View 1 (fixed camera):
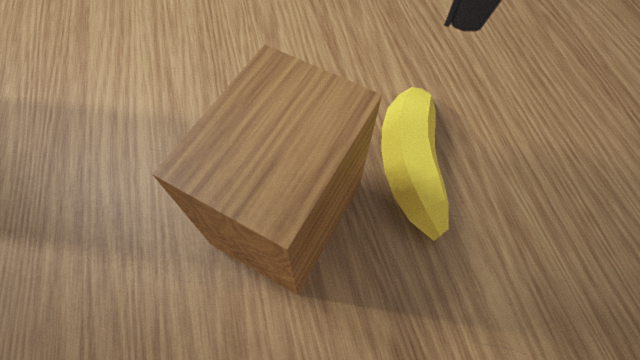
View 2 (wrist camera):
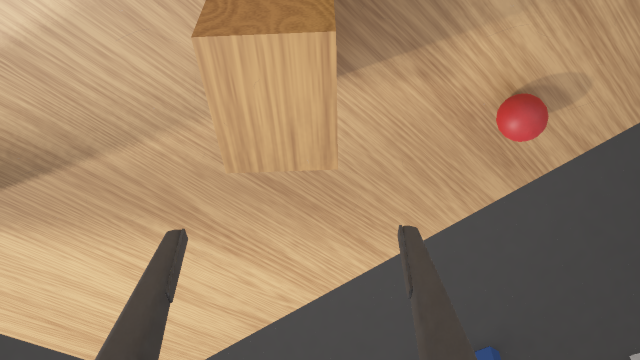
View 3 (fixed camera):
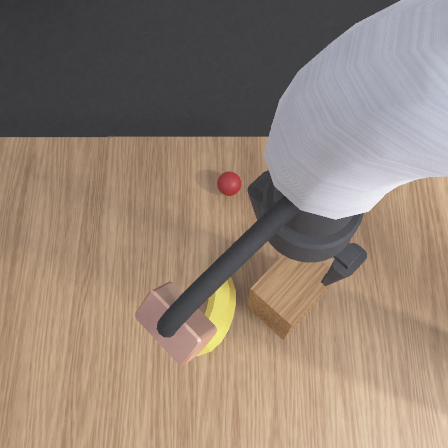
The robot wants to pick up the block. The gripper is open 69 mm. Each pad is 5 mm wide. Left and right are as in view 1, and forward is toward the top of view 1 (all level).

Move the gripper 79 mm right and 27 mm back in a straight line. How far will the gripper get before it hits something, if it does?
All the way
